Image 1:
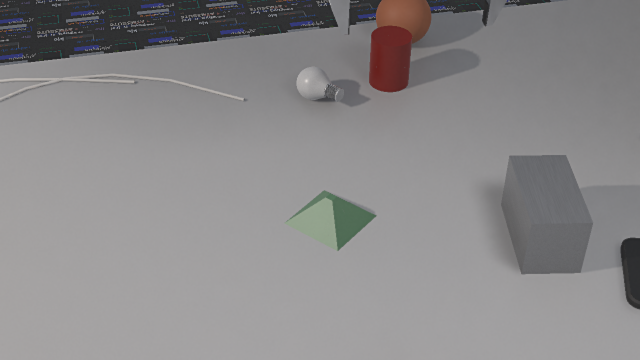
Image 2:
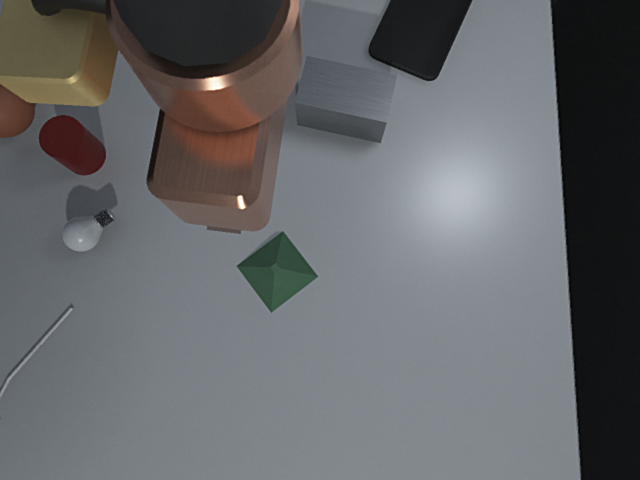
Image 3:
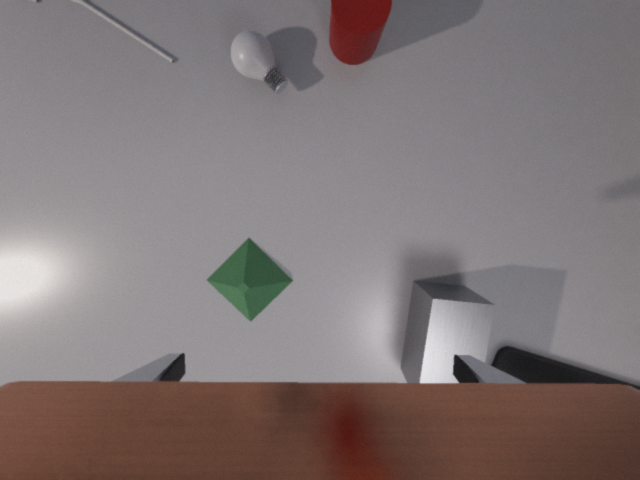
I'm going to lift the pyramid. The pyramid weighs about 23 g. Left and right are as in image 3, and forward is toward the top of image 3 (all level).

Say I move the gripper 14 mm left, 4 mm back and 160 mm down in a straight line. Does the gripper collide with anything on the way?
Yes.
